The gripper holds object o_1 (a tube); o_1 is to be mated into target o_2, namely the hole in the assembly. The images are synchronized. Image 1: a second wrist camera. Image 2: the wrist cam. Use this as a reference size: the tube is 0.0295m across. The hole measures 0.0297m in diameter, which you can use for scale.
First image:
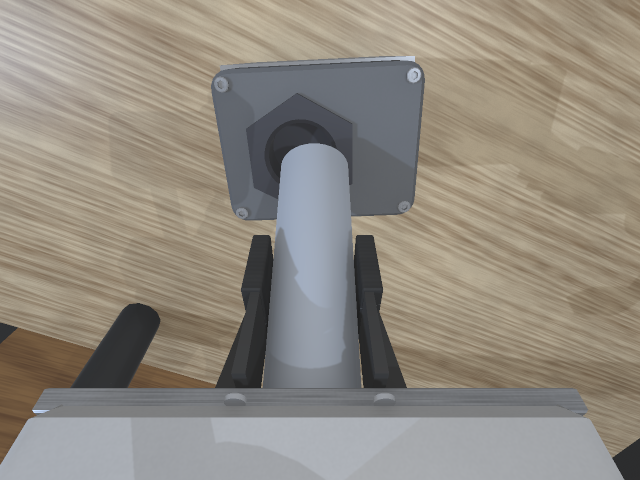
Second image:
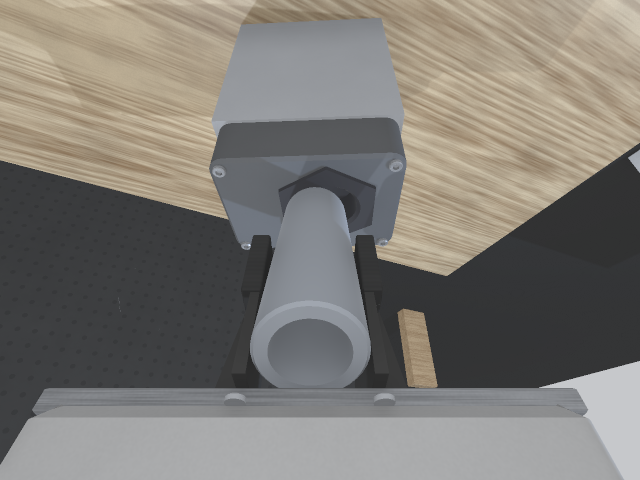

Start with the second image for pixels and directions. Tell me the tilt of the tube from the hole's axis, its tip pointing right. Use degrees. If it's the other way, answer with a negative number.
0

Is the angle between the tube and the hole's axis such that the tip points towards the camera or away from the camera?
Away

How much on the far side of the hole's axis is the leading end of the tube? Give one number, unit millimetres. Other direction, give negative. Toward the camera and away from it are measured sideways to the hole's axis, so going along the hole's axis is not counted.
-3

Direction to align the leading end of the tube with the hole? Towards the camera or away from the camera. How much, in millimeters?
3 mm away
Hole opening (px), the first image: [301, 157]
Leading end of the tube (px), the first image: [314, 169]
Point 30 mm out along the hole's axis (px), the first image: [297, 177]
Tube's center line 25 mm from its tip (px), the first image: [314, 214]
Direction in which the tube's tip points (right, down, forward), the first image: [0.00, -0.84, 0.54]
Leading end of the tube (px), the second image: [315, 216]
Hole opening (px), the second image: [327, 209]
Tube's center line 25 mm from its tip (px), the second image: [314, 237]
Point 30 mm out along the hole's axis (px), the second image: [328, 259]
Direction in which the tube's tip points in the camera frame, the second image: [0.00, -0.41, 0.91]
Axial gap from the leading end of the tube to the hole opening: 7 mm
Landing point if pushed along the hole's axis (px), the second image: [315, 205]
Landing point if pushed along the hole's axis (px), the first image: [314, 164]

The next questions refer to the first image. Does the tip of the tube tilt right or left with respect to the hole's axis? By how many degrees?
4° left

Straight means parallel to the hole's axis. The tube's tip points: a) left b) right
a

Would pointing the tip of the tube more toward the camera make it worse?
Yes

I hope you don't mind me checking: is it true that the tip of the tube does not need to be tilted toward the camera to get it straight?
Yes
